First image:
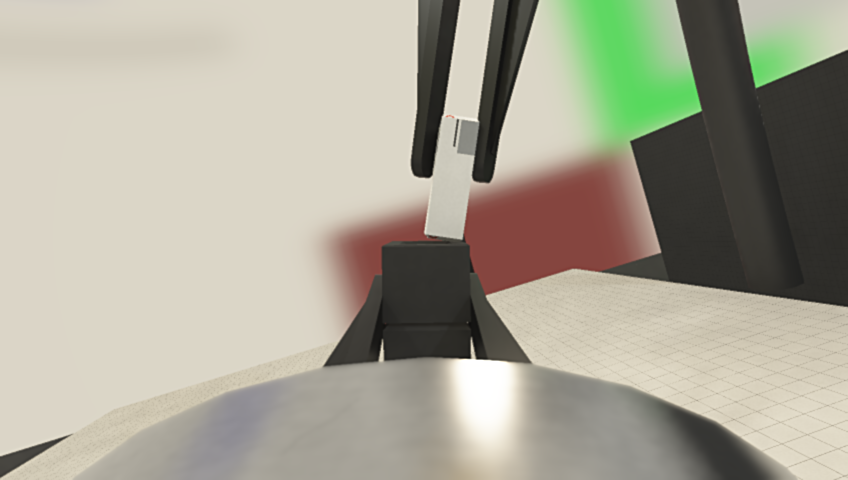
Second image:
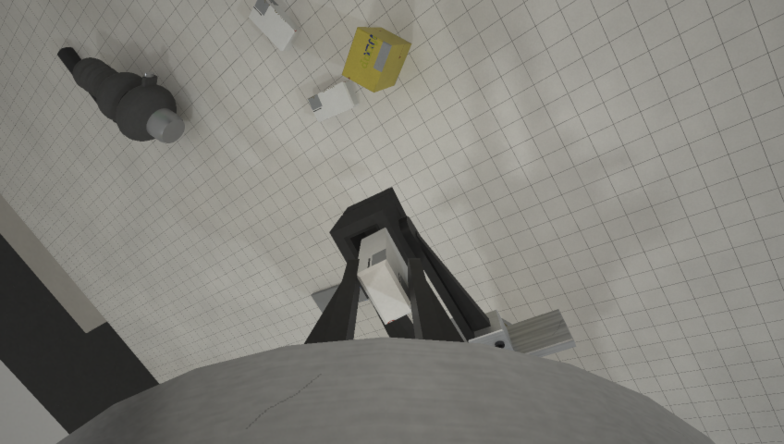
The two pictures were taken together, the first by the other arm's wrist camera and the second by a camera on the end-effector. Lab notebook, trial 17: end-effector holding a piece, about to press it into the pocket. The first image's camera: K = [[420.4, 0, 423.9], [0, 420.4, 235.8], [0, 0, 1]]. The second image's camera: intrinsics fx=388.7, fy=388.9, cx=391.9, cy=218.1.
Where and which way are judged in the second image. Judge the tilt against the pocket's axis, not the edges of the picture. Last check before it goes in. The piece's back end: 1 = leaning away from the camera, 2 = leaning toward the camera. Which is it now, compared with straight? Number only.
2
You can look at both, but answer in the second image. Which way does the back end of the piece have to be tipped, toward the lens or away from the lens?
Away from the lens
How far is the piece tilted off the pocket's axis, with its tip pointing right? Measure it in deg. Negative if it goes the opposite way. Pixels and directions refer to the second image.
-6
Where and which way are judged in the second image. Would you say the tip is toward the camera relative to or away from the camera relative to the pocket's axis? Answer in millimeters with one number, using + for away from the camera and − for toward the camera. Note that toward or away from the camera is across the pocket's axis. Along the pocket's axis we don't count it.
-3
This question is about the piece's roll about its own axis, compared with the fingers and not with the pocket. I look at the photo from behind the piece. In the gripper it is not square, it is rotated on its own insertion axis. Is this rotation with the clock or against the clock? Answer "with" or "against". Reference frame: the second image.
against
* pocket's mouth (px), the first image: x=425, y=242
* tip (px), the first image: x=441, y=239
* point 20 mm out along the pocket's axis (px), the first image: x=424, y=172
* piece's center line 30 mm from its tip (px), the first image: x=456, y=135
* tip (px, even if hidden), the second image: x=385, y=253
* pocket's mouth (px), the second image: x=374, y=256
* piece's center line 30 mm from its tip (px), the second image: x=385, y=288
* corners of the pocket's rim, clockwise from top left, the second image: x=349, y=239, x=375, y=228, x=398, y=272, x=372, y=282
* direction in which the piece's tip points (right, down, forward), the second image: [-0.02, -0.26, 0.96]
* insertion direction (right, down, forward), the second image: [0.12, -0.33, 0.94]
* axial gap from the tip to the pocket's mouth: 1 mm
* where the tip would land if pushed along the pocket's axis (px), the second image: x=385, y=252
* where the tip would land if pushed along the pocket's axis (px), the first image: x=441, y=242
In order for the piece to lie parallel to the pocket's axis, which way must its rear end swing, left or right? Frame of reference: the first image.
left
